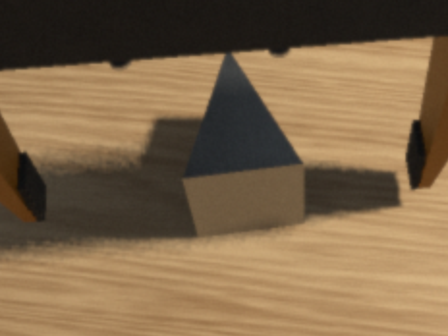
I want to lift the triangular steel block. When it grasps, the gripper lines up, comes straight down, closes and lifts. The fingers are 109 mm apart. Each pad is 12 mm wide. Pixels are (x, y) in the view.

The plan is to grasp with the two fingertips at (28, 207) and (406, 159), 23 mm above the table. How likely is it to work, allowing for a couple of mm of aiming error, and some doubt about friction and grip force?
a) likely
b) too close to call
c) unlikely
a
